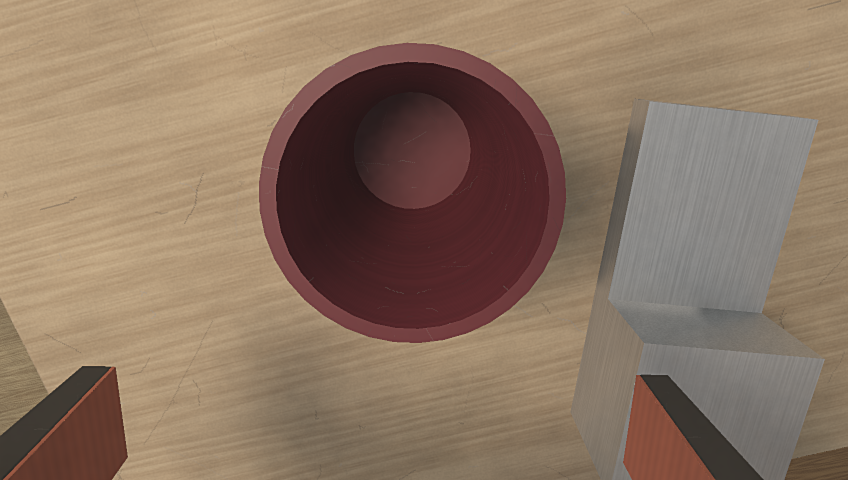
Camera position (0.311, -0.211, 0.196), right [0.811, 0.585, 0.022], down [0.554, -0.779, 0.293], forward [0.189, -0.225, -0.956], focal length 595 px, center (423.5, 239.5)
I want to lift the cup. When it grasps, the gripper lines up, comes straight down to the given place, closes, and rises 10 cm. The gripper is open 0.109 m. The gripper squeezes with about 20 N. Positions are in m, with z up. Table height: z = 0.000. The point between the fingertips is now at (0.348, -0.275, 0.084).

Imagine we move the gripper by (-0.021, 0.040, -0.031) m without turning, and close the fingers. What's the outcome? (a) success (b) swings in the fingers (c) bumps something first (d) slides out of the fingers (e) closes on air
a
